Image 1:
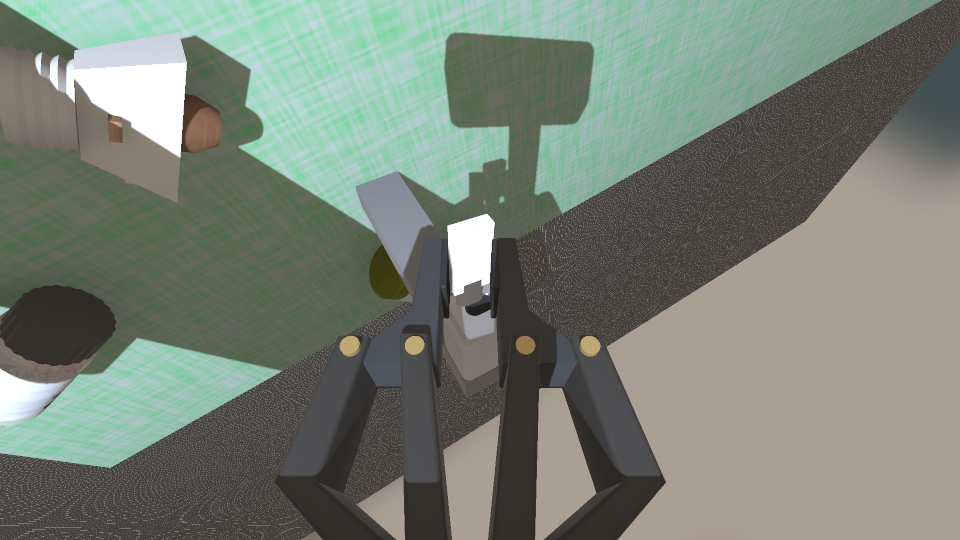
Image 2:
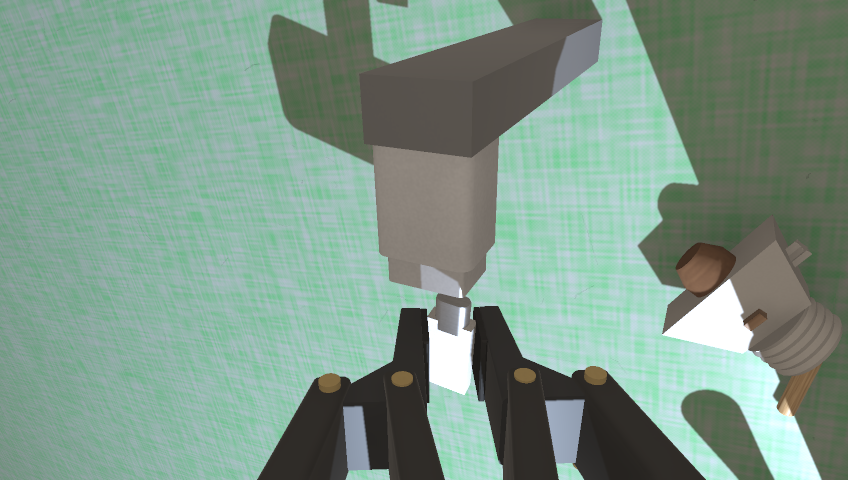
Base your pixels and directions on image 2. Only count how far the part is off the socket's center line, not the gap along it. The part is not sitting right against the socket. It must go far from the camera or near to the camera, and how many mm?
Far from the camera, by 1.4 mm.
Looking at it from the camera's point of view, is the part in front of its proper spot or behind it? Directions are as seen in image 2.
front
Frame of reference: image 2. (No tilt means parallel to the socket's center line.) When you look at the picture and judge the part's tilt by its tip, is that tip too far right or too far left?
The tip is too far right.
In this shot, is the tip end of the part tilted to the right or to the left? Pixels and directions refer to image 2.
It's tilted to the right.
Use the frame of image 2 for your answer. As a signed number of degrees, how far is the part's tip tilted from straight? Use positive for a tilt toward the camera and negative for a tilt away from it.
+9°
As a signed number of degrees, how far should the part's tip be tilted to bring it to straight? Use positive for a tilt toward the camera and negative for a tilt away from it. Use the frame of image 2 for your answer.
-9°
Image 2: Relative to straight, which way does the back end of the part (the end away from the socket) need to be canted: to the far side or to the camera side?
Camera side
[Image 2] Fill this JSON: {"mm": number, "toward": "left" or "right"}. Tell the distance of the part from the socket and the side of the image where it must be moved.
{"mm": 3.9, "toward": "left"}
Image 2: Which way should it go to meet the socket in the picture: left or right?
Left
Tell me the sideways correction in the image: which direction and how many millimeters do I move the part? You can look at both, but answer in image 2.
Left, 3.9 mm
